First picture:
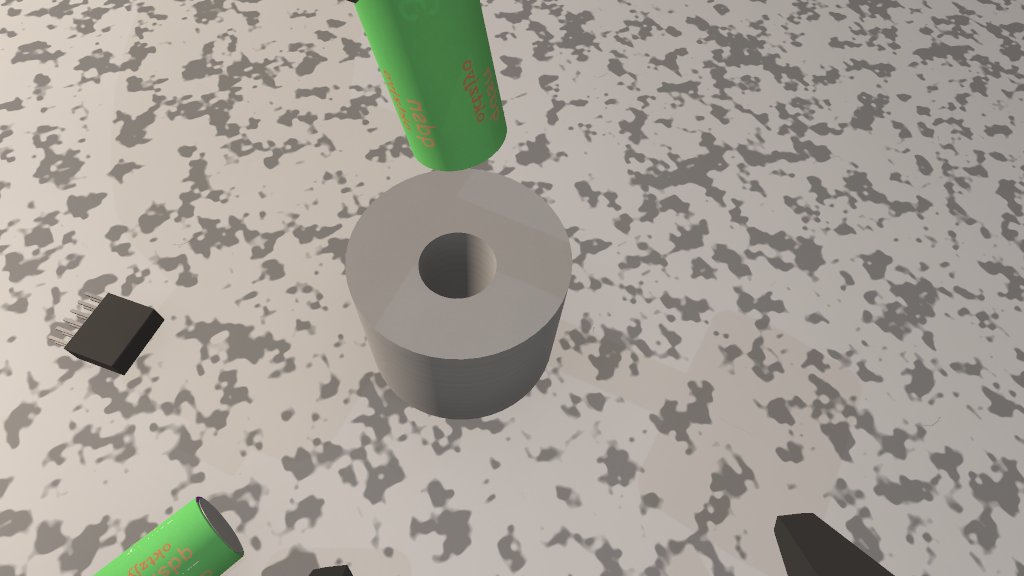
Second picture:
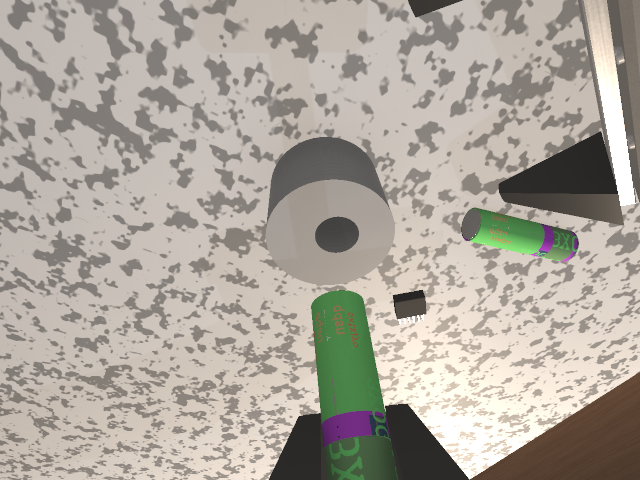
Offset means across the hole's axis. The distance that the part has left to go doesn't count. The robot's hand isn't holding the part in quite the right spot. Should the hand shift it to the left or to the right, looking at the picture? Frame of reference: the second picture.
It should shift it to the right.
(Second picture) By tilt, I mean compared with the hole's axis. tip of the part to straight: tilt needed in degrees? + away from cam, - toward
+13°
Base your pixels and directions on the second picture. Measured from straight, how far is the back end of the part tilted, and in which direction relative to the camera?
13°, away from the camera
